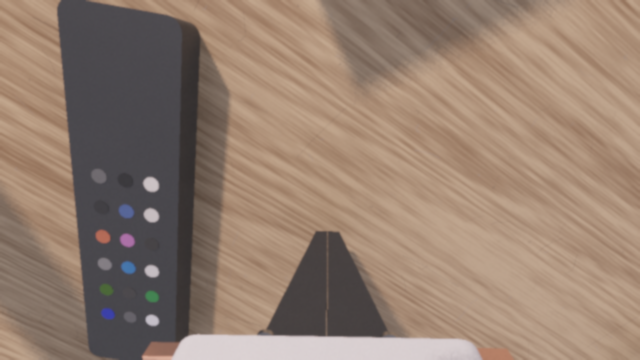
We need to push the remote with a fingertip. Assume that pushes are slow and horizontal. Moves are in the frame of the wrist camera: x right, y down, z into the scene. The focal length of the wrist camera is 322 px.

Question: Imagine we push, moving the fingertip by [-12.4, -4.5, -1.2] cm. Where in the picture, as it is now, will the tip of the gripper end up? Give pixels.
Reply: [65, 153]

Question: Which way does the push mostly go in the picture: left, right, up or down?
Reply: left

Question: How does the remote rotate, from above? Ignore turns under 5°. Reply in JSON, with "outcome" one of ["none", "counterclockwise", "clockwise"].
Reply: {"outcome": "counterclockwise"}
